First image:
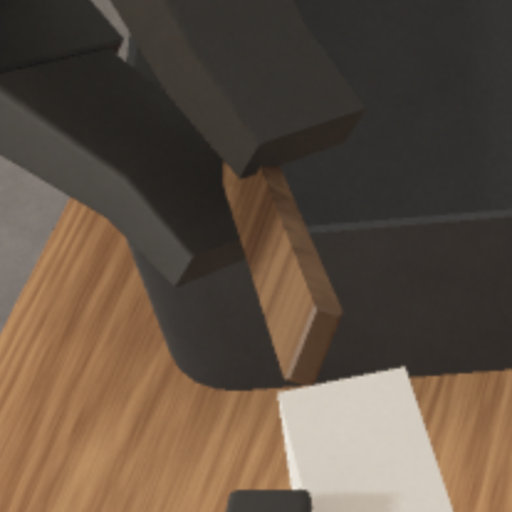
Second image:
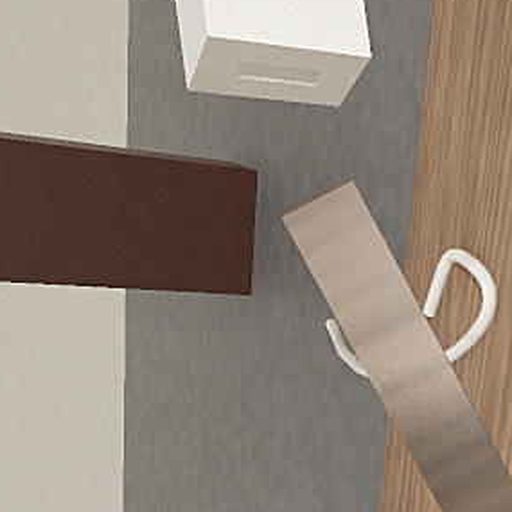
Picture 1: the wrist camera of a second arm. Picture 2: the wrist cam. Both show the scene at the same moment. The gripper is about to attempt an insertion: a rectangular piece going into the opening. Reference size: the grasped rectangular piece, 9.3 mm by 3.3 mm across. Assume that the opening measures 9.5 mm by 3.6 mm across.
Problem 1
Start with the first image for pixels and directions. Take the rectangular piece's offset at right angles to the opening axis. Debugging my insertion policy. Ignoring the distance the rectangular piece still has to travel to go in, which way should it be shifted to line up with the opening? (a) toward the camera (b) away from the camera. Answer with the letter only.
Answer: a
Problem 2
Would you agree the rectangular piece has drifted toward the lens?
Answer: No
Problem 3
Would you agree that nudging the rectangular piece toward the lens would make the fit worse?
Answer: No
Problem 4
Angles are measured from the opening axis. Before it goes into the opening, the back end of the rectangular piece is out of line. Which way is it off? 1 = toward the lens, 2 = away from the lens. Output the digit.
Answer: 2
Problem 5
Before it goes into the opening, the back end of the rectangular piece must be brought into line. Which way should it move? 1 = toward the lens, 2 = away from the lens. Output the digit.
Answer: 1
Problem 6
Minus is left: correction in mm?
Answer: 1 mm
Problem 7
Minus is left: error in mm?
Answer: -1 mm
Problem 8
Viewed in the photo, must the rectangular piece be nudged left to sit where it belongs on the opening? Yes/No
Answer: No
